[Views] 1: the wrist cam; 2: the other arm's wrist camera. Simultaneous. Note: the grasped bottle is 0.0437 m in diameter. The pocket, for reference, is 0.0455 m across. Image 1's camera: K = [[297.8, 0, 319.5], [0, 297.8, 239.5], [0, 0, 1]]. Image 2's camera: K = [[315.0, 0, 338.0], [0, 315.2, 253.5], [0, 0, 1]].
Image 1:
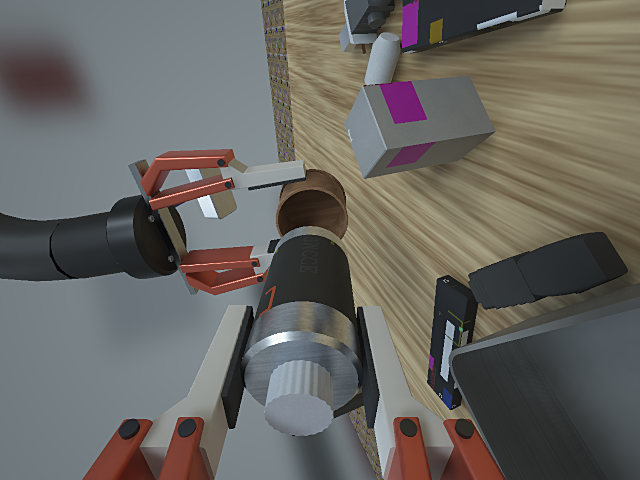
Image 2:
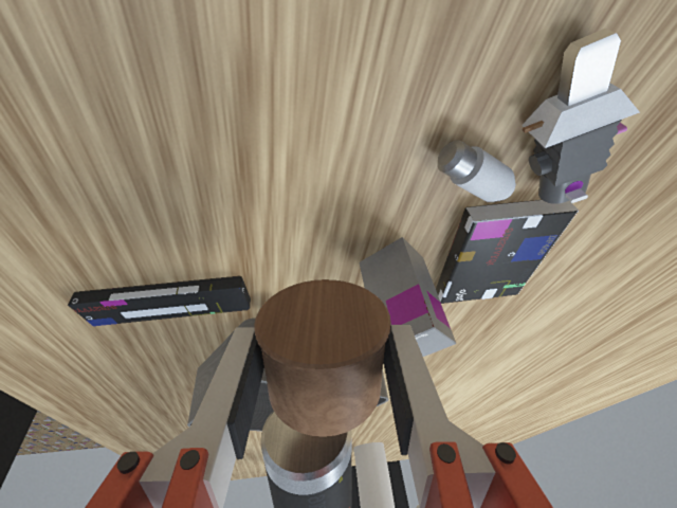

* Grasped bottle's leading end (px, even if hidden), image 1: (311, 257)
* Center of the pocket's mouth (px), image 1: (311, 222)
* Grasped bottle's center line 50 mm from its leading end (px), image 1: (306, 315)
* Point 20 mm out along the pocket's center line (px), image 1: (311, 235)
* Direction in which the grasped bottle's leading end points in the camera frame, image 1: [0.01, -0.46, 0.89]
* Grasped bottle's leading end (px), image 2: (306, 429)
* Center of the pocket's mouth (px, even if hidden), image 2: (325, 382)
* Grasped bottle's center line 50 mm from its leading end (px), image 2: (312, 486)
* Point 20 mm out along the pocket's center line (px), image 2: (326, 412)
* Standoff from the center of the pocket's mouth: 30 mm
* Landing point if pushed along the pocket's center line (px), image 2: (303, 386)
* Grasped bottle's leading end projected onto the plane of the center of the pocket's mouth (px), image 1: (312, 234)

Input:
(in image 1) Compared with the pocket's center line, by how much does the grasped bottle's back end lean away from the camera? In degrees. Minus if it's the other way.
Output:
-1

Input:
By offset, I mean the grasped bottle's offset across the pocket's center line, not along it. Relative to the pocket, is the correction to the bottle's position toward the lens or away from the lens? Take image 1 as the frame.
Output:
Toward the lens

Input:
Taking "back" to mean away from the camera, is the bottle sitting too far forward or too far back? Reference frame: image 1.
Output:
too far back

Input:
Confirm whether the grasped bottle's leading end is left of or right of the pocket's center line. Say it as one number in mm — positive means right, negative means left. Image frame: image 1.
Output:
1

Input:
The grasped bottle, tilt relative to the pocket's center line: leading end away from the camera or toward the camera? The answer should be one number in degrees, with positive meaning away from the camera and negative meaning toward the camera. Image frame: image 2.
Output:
1
